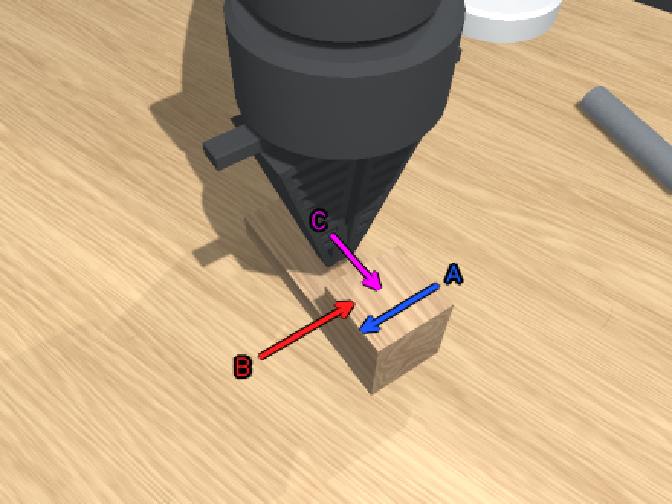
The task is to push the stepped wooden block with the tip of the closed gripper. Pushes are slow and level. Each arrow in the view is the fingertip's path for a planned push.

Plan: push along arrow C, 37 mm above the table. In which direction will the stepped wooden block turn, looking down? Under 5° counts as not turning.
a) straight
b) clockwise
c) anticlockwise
a
